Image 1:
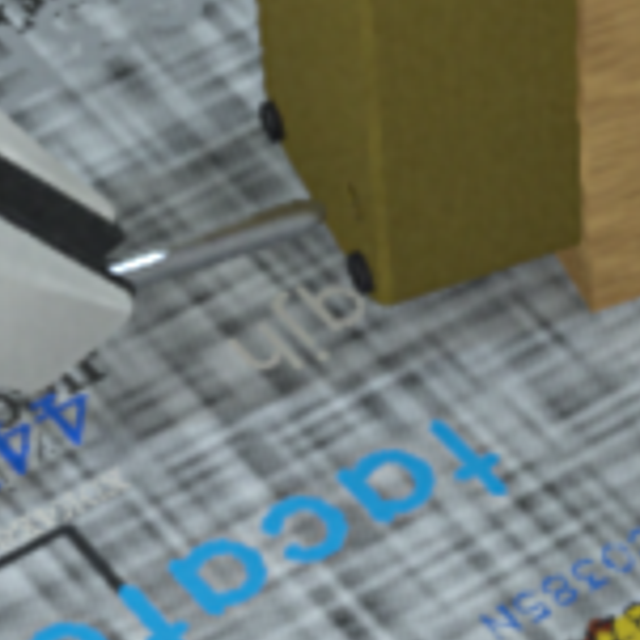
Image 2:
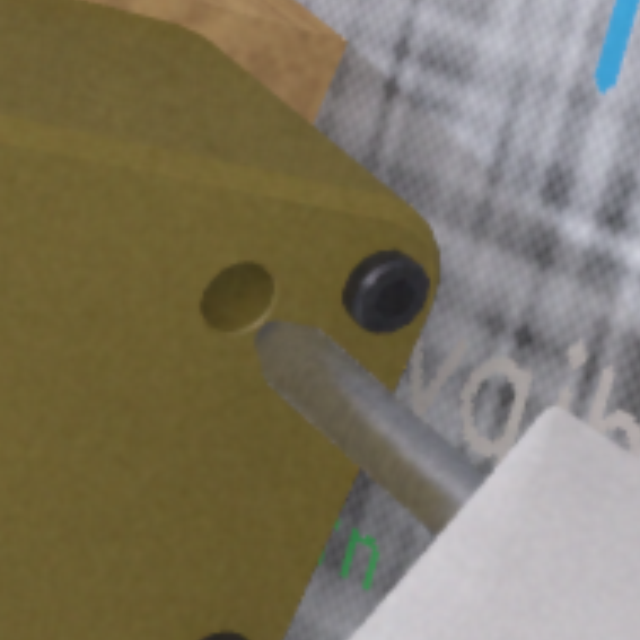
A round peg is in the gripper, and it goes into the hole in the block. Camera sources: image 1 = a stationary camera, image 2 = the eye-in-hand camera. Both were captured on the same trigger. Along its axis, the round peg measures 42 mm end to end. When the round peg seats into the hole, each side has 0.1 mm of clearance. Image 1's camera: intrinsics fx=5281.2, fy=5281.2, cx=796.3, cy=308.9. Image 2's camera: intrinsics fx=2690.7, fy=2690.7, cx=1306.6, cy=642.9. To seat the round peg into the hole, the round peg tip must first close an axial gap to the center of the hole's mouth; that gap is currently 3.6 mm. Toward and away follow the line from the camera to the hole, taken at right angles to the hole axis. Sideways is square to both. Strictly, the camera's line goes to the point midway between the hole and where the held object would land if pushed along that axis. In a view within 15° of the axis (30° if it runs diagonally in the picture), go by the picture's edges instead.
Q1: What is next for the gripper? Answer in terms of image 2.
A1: It's lined up and straight, so slide it straight in.
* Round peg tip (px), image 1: [323, 209]
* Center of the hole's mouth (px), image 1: [353, 202]
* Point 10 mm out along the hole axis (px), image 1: [272, 228]
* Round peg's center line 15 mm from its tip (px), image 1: [200, 249]
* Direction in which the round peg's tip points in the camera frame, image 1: [0.90, -0.30, 0.30]
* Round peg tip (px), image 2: [272, 337]
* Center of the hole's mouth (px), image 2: [240, 299]
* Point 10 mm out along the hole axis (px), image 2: [334, 383]
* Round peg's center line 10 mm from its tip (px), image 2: [368, 422]
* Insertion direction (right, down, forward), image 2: [-0.72, -0.54, 0.44]
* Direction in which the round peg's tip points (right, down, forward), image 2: [-0.72, -0.54, 0.44]
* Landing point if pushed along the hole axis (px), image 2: [239, 307]
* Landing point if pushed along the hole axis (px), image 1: [352, 200]
